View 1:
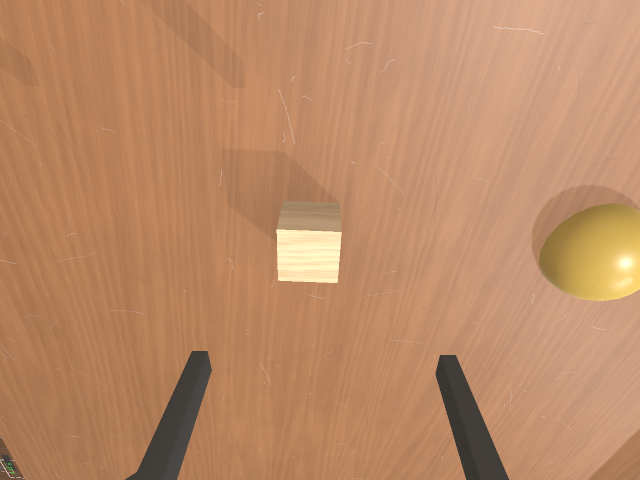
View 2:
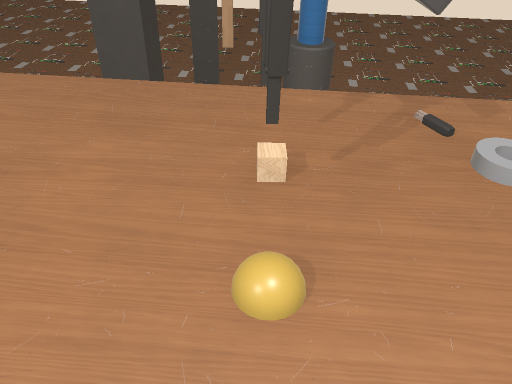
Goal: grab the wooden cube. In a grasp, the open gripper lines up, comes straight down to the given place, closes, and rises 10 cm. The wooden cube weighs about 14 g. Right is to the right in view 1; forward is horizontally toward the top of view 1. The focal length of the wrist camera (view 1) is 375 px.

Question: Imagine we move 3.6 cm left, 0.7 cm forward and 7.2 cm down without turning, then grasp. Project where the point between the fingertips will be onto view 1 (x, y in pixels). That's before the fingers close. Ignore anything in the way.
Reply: [253, 235]

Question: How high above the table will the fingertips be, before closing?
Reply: 1.2 cm

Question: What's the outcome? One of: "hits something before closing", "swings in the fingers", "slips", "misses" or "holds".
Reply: hits something before closing

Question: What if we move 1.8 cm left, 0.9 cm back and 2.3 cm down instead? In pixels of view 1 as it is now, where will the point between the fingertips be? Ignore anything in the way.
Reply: [278, 332]

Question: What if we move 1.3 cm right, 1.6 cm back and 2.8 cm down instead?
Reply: [353, 336]
